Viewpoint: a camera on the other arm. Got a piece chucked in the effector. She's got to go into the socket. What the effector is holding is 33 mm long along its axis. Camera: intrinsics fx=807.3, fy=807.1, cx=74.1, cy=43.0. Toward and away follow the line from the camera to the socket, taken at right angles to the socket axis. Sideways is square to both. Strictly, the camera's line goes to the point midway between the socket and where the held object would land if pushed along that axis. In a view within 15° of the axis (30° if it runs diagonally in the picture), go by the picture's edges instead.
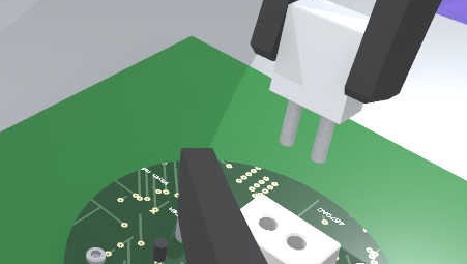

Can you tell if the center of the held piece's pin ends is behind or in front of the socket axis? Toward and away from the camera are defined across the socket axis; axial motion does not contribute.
Behind

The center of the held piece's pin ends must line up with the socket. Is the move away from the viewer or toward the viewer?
Toward

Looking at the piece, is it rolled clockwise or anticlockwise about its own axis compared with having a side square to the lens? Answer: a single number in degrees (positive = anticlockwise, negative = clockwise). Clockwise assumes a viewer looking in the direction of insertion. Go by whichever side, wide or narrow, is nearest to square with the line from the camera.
-25

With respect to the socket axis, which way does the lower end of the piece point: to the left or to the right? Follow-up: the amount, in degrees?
1° left

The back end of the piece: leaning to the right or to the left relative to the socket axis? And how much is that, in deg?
1° right

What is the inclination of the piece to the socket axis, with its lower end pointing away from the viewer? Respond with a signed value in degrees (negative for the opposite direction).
-6

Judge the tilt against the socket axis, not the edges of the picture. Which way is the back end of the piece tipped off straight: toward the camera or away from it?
The back end is tipped away from the camera.

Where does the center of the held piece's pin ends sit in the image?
[301, 150]

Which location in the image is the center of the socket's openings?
[282, 231]

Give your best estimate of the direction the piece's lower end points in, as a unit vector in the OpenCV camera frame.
[-0.09, 0.89, 0.45]

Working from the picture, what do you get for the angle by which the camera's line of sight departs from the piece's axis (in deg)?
59

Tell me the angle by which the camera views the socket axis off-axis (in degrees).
47

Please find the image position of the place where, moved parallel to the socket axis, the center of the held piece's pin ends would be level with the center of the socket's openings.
[284, 227]

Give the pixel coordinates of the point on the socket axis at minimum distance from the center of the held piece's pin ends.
[300, 154]

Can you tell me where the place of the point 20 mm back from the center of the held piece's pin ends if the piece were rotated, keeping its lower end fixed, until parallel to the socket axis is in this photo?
[318, 75]
